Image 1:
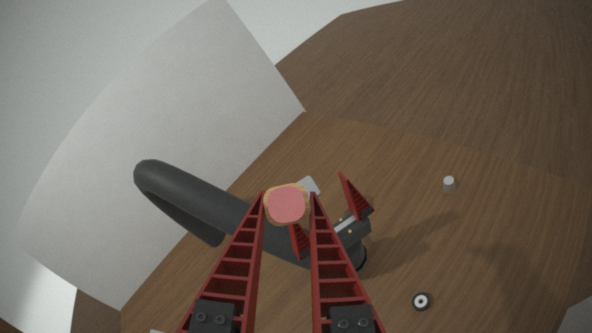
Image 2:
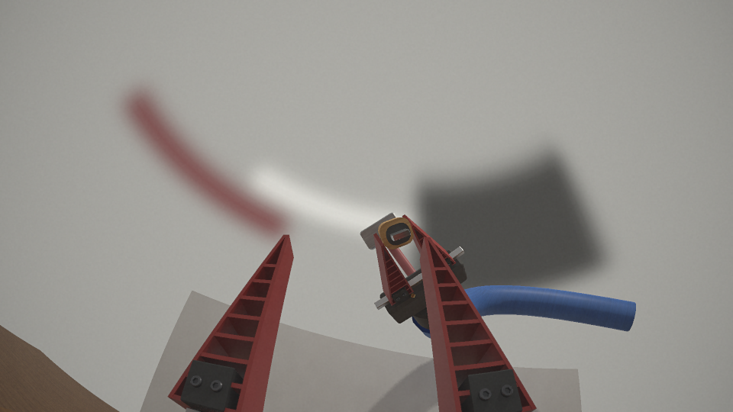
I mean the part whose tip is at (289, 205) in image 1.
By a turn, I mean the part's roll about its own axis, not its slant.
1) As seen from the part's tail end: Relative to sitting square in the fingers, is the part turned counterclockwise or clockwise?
counterclockwise
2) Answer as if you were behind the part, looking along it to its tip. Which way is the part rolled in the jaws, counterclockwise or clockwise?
counterclockwise
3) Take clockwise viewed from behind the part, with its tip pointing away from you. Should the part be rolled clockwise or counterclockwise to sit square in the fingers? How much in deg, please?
clockwise, 12 deg
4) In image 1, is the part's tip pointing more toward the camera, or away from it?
away
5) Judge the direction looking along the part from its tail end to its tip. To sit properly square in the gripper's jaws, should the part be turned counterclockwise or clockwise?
clockwise
